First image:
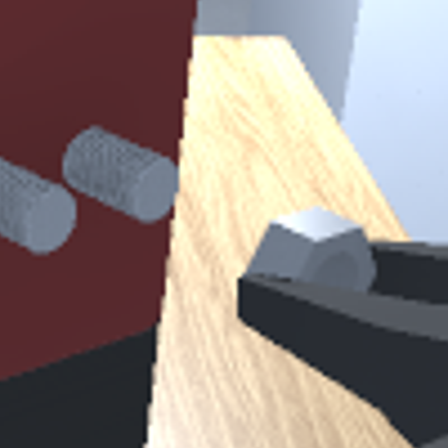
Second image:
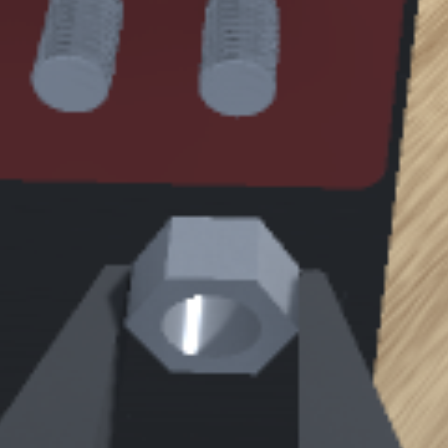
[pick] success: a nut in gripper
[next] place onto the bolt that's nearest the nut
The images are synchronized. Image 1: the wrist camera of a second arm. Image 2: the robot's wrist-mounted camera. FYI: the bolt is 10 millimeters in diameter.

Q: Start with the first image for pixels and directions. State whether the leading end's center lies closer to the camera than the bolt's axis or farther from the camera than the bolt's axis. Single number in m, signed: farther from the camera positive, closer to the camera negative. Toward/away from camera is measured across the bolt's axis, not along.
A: 0.000

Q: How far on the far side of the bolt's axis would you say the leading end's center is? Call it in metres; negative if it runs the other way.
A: 0.000
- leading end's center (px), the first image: [284, 266]
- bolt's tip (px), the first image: [158, 191]
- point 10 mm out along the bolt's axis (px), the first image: [206, 213]
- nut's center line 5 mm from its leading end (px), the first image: [312, 278]
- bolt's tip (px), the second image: [237, 90]
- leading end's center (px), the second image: [216, 264]
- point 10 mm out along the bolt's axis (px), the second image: [234, 146]
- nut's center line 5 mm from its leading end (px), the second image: [213, 301]
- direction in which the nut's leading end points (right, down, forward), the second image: [0.01, -0.64, 0.77]
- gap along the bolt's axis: 0.027 m
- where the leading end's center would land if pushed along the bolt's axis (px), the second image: [228, 100]
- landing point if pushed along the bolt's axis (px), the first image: [151, 204]

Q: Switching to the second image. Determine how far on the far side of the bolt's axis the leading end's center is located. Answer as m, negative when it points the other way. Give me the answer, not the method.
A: 0.002

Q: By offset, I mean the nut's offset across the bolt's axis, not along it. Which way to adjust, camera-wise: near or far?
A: Near.
